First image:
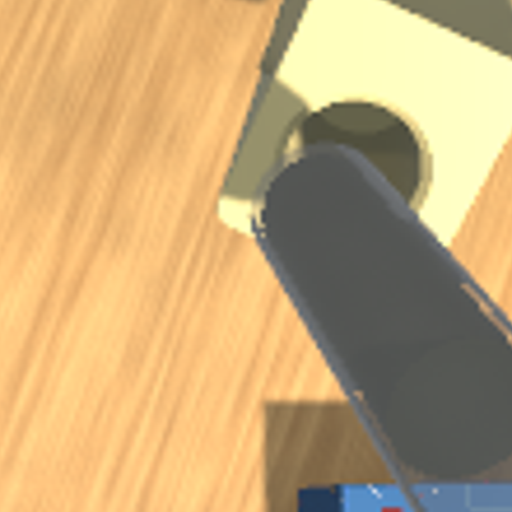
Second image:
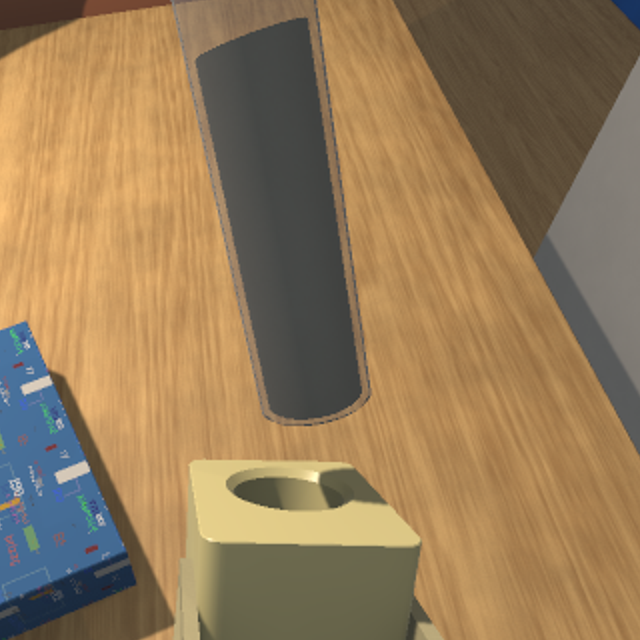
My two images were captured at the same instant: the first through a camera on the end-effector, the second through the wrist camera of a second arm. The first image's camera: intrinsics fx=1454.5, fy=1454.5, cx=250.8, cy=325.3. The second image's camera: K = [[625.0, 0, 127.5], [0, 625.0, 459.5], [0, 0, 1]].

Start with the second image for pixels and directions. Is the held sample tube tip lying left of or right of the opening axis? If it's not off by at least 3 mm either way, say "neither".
Right
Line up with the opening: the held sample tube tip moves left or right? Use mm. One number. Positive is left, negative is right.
4
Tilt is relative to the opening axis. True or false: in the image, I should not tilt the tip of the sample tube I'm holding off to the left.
False
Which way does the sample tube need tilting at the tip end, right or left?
Left
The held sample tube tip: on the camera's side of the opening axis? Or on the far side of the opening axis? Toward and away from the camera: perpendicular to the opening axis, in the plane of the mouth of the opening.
Far side
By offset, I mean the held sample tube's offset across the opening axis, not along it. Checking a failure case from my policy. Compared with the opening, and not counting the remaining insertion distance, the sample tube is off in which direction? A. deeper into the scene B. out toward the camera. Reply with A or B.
A
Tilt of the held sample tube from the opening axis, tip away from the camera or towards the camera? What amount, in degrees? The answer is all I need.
Away, 12°
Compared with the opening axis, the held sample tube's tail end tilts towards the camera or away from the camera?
Towards
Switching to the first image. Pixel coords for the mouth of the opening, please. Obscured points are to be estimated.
(352, 170)
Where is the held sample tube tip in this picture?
(317, 207)
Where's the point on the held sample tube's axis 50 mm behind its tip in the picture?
(405, 330)
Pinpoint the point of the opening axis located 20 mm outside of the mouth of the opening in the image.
(348, 209)
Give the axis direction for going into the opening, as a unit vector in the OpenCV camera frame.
[0.10, -0.44, 0.89]
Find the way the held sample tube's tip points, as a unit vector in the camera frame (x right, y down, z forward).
[-0.22, -0.43, 0.88]
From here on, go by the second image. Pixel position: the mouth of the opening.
(288, 487)
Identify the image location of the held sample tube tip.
(315, 404)
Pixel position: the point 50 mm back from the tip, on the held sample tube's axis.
(274, 177)
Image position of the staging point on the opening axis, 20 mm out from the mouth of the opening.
(295, 405)
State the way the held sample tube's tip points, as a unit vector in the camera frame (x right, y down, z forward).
[0.29, 0.87, 0.41]
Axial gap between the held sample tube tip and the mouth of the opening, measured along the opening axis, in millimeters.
20 mm
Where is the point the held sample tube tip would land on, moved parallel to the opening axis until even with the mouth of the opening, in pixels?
(307, 484)
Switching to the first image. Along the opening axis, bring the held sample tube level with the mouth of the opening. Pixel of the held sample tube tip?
(323, 168)
